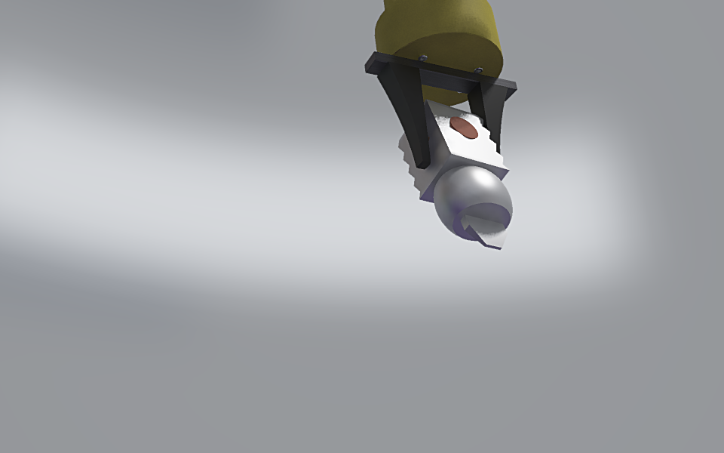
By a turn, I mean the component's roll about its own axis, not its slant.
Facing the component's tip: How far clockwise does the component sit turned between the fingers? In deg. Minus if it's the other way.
+6

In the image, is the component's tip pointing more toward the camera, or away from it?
toward
